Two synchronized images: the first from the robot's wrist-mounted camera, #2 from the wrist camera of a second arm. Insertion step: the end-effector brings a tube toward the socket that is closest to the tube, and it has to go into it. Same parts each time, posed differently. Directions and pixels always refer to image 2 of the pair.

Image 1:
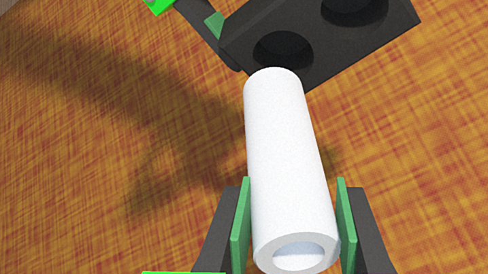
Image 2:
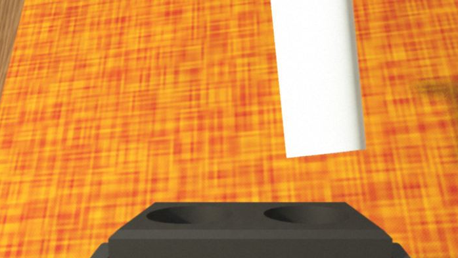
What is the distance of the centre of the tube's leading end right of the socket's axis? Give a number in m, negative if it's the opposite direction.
0.0059
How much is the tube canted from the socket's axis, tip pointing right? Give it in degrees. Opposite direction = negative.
6.7
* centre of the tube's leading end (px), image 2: [325, 153]

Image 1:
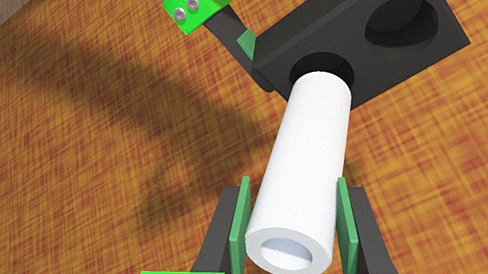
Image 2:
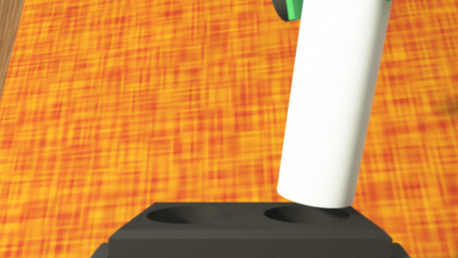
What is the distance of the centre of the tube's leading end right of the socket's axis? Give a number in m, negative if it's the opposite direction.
0.0027
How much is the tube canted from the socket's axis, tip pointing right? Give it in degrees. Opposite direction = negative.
-7.8
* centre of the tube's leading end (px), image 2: [314, 194]
